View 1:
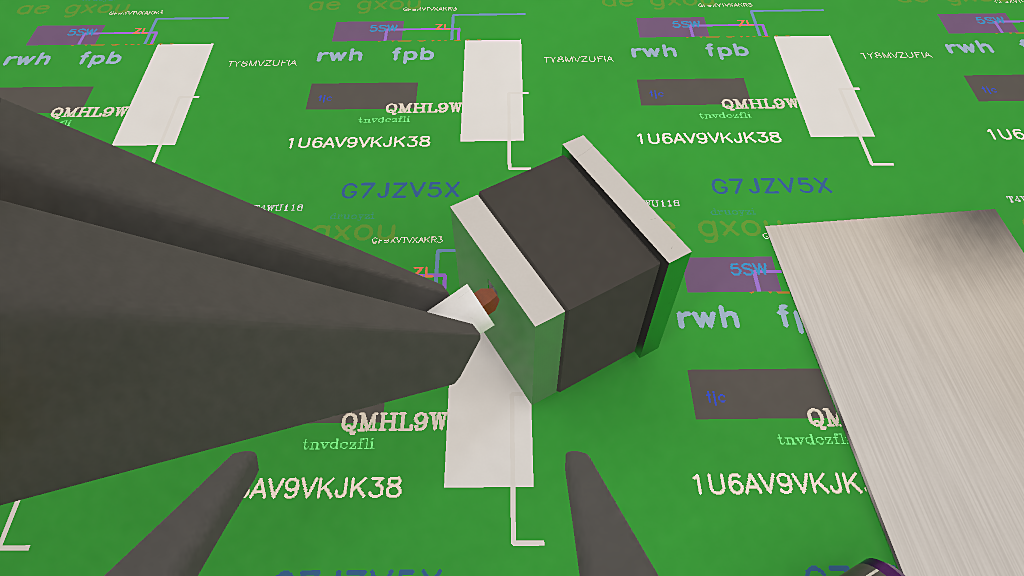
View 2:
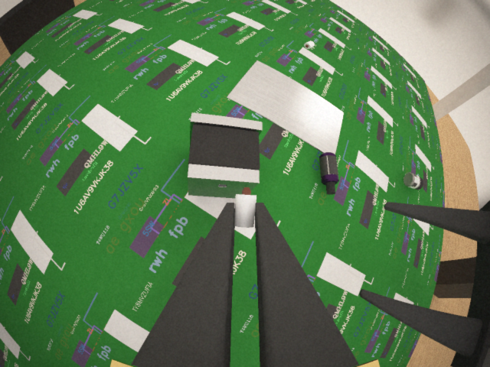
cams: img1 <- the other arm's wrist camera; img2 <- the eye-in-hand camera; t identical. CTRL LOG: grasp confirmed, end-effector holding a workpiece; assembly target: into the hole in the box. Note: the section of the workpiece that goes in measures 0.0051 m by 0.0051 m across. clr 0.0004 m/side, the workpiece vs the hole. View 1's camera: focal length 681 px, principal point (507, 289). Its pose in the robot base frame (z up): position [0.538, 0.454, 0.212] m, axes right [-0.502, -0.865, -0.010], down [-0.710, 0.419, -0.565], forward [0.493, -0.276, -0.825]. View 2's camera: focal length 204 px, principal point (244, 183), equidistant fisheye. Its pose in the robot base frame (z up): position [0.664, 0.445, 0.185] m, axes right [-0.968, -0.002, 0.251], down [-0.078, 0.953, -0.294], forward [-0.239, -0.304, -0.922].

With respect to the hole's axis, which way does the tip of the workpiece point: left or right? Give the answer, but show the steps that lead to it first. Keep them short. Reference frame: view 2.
Tip at (246, 187)
20 mm back along its center line: (244, 217)
If it were straight, that would be at (246, 217)
The difference has a component of 1.7 px left
At about 1.53 px/mm, that's 1.7 / 1.53 = 1.1 mm
Its tail end leans asin(1.1 / 20) = 3° that way, so its tip points right
Answer: right

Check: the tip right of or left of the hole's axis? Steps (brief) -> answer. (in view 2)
Tip at (246, 187), hole at (222, 185)
Gap along the axis ≈ 5.8 mm
Pushed straight in, it lands at (246, 179)
Its miss has a component of 23.8 px right
Scale that way ≈ 1.41 px/mm
Offset = 23.8 / 1.41 = 16.9 mm
Answer: right

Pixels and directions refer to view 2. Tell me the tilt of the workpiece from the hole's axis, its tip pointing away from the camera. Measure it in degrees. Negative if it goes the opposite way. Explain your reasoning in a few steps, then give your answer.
If it were straight, the workpiece would be seen about 73° from end-on
It's seen about 88° from end-on
Its tail end leans 88 - 73 = 15° farther from the camera, so its tip points closer to the camera
Answer: -15

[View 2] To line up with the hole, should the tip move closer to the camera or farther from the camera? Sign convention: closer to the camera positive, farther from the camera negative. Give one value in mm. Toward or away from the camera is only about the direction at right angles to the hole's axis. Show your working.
View 2: tip at (246, 187), hole at (222, 185)
View 1: tip at (496, 294), hole at (492, 290)
Let g be the gap along the axis, d the offset away from view 2's camera, and s the offset to the right in view 2
s ≈ 16.9 mm
In view 2 it looks 0.5 mm out along the axis: 0.96 g + 0.29 d - 0.02 s = 0.5
In view 1 it looks 1.2 mm across the axis (down is positive): 0.68 d + 0.74 s = 1.2
Solving: g = 5.9 mm, d = -16.6 mm
Answer: -16.6

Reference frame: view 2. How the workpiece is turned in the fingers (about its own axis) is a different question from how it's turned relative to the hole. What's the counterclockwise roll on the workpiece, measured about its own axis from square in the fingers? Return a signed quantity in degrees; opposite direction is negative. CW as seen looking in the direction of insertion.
-11
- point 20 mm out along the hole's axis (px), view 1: (434, 319)
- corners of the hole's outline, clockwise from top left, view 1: (487, 278), (497, 292), (497, 302), (488, 289)
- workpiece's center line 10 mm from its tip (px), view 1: (465, 314)
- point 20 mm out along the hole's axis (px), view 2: (221, 212)
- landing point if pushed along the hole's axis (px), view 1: (514, 285)
